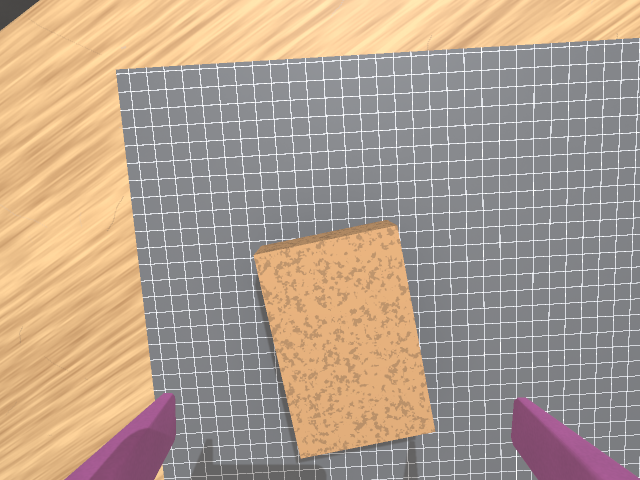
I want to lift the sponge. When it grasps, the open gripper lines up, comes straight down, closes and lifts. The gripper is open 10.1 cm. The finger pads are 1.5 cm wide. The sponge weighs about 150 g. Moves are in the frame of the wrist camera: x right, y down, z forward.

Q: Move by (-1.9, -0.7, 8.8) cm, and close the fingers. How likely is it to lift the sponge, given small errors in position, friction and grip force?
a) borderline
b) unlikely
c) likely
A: b

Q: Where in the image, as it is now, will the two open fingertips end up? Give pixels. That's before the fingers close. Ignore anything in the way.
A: (195, 329) and (396, 332)

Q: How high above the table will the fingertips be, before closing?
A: 0.8 cm
